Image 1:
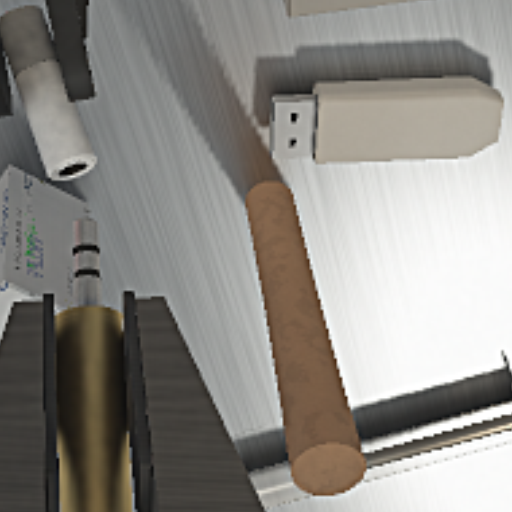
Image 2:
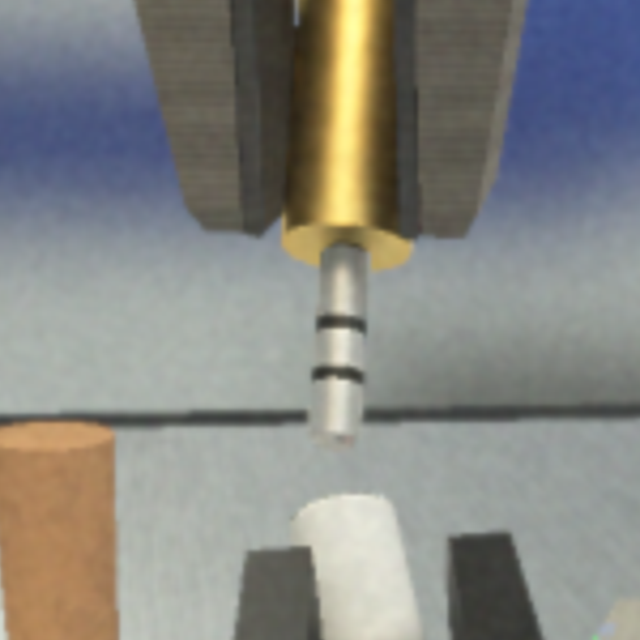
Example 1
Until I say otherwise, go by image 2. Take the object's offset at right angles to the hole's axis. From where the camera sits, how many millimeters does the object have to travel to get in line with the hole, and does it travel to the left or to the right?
1 mm, to the left
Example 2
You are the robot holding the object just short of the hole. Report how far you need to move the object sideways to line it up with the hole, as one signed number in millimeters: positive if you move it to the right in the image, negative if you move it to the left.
-1 mm
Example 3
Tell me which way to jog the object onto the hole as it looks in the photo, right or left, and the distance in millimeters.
Left, 1 millimeter
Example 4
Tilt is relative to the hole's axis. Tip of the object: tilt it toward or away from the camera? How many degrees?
Toward, 8°
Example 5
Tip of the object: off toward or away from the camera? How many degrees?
Away, 8°
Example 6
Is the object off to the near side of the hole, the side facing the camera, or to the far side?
far
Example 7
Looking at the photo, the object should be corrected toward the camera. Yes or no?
Yes
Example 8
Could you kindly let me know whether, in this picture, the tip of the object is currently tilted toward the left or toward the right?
The tip is tilted toward the left.
